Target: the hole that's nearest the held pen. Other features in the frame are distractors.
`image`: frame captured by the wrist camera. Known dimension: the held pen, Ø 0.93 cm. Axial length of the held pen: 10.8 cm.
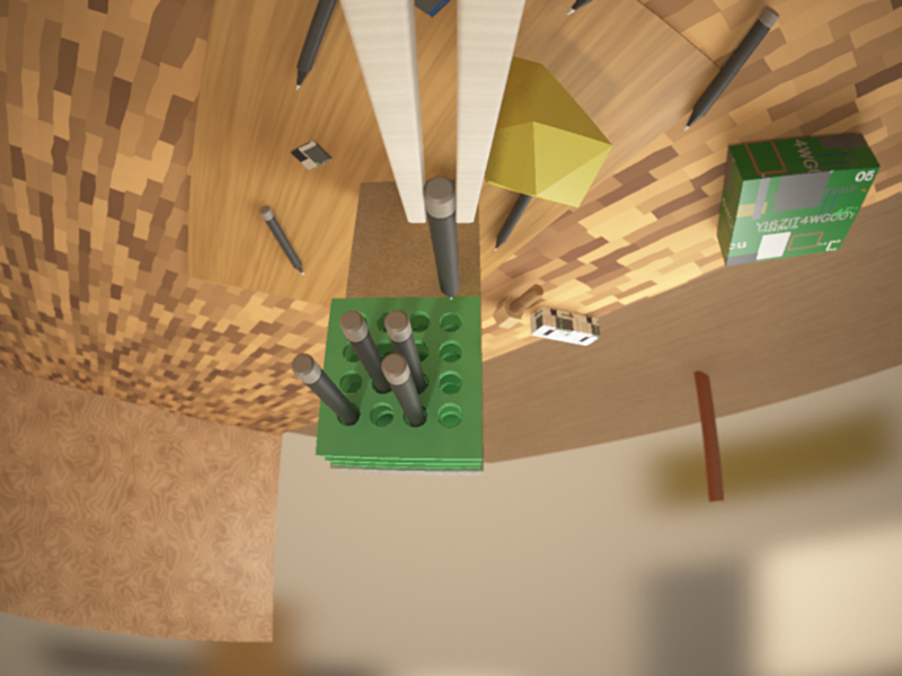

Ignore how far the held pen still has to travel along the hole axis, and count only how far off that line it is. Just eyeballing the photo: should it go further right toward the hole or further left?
It should go further left.
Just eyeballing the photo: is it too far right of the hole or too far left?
It's too far right.
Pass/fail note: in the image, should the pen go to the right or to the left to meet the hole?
To the left
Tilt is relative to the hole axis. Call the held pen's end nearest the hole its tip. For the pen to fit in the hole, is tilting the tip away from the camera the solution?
No
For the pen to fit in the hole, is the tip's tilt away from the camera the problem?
Yes
